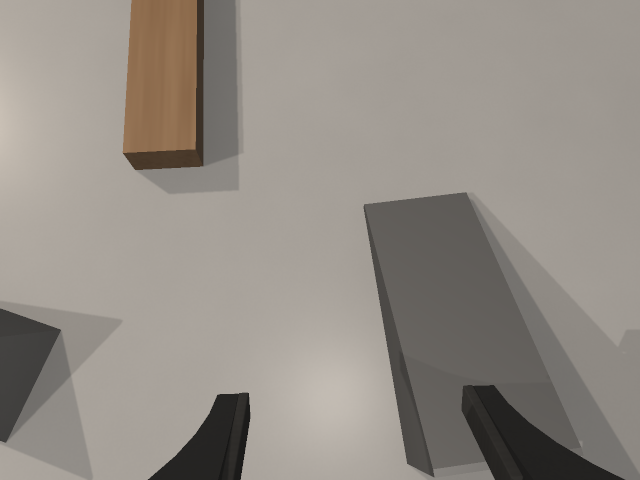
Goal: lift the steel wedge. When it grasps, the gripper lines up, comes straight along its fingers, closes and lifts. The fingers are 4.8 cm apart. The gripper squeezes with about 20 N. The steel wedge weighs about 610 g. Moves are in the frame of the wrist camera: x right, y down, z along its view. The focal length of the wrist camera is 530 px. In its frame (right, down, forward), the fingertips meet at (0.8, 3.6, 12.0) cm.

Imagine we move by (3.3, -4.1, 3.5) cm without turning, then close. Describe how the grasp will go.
The fingers miss it, and close on air.

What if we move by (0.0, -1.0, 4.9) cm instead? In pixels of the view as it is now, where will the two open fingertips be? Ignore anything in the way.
(270, 325) and (420, 320)

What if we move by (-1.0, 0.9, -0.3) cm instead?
(204, 448) and (421, 440)
